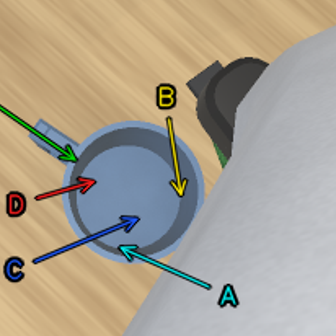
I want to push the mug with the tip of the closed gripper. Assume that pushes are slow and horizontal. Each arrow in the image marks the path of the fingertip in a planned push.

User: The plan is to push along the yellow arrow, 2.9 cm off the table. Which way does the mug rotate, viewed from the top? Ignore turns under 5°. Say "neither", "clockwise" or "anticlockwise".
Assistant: clockwise
